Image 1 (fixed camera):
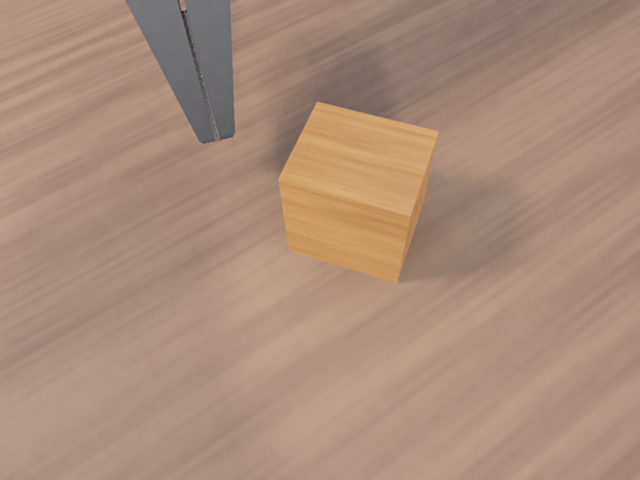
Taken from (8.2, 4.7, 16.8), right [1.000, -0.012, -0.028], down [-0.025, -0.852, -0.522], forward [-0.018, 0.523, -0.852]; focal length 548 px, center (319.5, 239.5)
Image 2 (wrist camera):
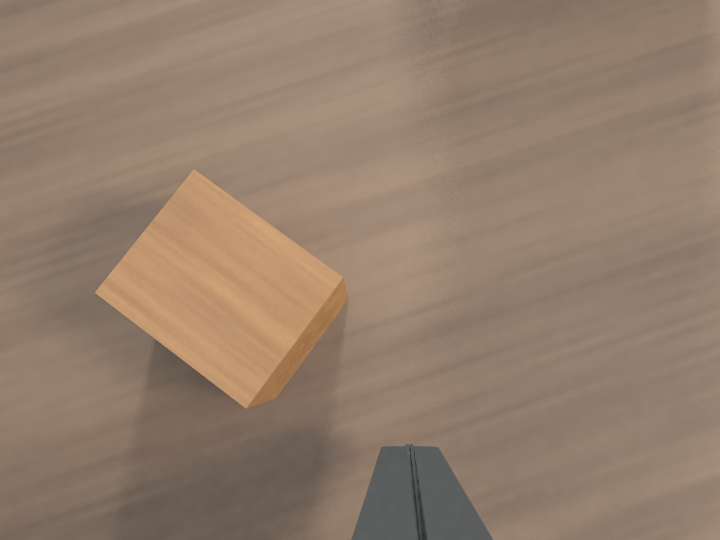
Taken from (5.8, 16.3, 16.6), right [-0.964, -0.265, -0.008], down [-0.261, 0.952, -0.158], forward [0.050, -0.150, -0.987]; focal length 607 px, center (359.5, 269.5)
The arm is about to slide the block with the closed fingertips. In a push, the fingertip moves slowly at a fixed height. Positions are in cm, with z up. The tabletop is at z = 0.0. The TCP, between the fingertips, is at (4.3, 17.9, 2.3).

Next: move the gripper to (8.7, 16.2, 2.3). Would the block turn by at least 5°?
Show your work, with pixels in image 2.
The push goes from (408, 456) to (249, 333).
In image 2, it goes mostly left.
The center of mass is at (239, 296).
The push's line passes below the center of mass.
Pushing left, below the center of mass, turns it clockwise.
Answer: Yes.

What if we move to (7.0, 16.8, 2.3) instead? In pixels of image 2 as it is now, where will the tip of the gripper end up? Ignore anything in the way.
(311, 375)

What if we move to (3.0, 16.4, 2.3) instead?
(481, 407)
